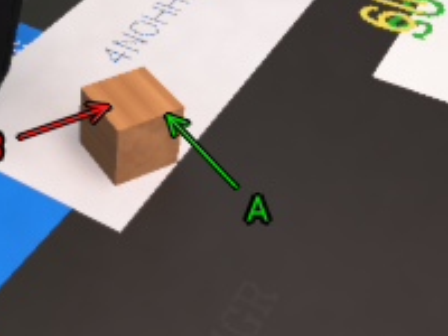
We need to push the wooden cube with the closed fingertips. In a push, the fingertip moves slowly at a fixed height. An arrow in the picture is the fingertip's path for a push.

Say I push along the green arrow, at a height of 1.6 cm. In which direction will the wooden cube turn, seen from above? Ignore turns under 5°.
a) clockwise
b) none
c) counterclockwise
c
